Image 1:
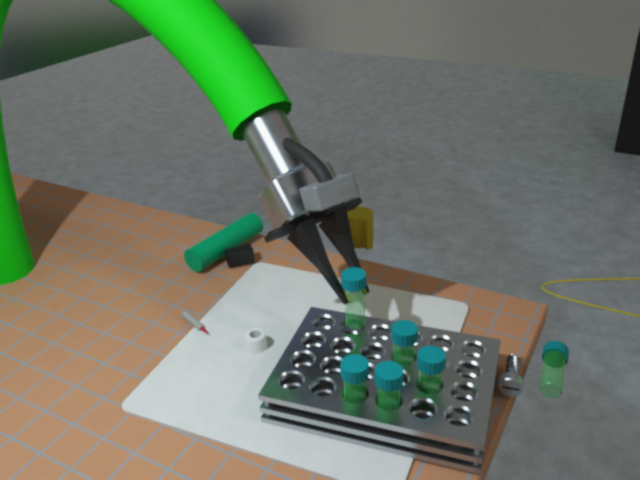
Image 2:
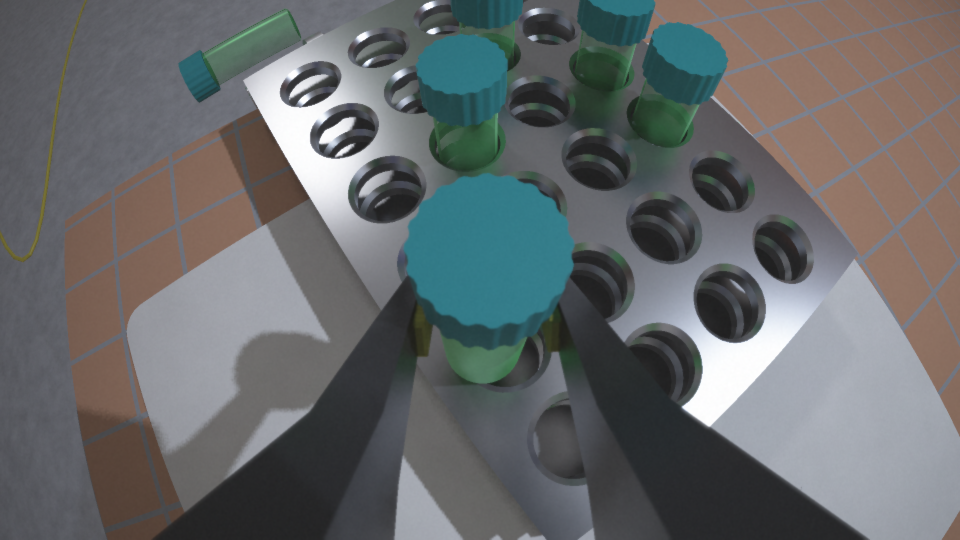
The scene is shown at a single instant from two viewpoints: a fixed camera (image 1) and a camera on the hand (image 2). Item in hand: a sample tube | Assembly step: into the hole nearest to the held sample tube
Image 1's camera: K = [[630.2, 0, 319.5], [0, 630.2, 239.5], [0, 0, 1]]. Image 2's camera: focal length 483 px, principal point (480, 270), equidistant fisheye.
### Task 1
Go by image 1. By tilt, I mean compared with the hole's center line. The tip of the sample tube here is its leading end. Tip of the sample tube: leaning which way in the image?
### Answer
Right

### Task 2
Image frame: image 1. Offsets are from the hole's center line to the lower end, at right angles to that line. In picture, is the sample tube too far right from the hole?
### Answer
Yes

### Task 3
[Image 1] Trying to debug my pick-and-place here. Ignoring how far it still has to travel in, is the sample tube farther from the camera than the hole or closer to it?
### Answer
Farther
